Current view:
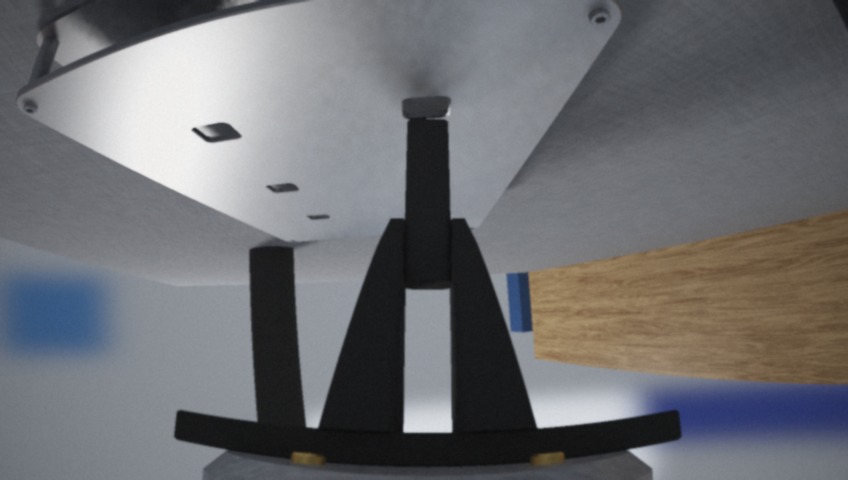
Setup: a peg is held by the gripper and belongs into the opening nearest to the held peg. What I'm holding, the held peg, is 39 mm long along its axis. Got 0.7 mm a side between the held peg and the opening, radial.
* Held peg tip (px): (427, 129)
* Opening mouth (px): (426, 108)
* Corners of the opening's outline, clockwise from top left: (401, 99), (450, 96), (447, 117), (404, 119)
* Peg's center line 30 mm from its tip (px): (427, 244)
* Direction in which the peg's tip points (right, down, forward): [0.00, -0.96, 0.30]
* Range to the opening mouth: 10.2 cm
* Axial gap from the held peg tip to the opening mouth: 4.6 mm
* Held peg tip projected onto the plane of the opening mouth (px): (426, 113)
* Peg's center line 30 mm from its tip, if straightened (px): (436, 248)

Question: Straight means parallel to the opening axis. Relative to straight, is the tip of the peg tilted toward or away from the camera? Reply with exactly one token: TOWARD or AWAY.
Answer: AWAY

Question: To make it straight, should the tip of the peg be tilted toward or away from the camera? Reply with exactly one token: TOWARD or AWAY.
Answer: TOWARD

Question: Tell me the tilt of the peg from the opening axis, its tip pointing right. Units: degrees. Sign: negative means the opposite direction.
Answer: 3.7

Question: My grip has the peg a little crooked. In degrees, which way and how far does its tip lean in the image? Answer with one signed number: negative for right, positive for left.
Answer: -3.7°

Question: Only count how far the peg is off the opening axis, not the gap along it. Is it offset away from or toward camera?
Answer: Away
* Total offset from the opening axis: 3.0 mm
